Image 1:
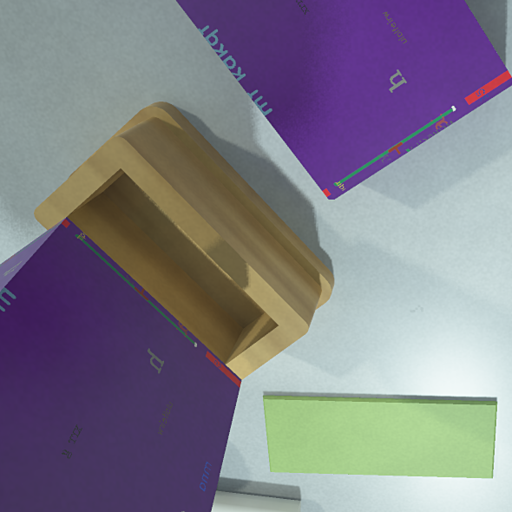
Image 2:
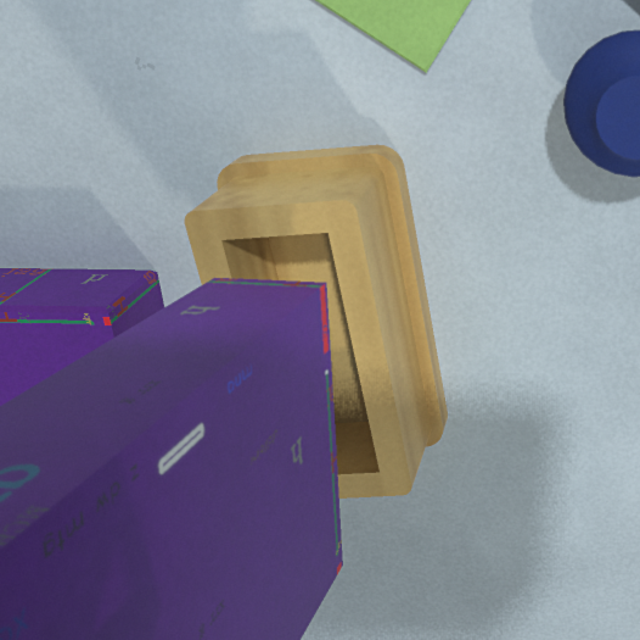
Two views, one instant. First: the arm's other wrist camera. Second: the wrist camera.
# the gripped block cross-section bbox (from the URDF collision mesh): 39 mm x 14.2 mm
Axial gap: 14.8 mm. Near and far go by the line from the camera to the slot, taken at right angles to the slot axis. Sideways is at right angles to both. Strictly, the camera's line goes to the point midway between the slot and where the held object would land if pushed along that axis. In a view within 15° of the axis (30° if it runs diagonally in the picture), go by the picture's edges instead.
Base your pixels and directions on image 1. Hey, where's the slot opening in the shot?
(175, 273)

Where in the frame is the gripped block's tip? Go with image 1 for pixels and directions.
(129, 323)

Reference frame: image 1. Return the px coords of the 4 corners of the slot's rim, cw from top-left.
(65, 217), (120, 168), (278, 325), (223, 366)

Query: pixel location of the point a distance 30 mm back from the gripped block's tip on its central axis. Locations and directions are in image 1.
(49, 475)

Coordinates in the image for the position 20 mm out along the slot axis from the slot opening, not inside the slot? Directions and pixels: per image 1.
(124, 333)

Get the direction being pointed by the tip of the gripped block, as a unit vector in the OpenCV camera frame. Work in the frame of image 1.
[-0.09, -0.43, 0.90]

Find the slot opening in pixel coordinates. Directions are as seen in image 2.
(304, 362)

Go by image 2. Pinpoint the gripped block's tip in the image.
(283, 423)

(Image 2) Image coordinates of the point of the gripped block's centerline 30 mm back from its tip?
(141, 579)

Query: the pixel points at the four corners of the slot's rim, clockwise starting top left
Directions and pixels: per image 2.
(221, 240), (328, 232), (379, 472), (284, 477)

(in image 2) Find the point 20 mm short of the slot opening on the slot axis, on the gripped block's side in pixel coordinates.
(247, 450)

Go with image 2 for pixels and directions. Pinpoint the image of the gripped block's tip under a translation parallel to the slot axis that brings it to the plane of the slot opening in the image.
(321, 361)

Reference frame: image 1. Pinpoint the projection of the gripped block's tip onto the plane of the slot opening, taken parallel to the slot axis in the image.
(165, 280)

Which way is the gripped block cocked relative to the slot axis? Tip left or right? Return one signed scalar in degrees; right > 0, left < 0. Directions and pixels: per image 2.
+7

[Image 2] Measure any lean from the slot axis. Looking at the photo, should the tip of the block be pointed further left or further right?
It should be pointed further left.

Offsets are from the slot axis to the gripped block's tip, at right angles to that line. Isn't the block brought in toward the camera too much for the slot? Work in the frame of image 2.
Yes

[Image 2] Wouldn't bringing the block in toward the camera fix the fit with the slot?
No

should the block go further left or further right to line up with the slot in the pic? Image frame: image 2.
further left

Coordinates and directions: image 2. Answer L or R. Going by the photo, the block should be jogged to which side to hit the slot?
L

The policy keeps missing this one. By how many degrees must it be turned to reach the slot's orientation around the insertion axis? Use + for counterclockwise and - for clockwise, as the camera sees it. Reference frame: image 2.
5°

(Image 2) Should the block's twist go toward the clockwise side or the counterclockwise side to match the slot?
counterclockwise

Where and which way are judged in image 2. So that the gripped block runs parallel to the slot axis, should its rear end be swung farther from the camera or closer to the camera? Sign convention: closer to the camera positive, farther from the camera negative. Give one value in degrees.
-5

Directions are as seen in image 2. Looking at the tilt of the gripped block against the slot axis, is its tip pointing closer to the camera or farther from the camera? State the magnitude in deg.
Farther, 5°

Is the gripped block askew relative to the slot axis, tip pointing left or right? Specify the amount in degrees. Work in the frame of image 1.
Left, 8°
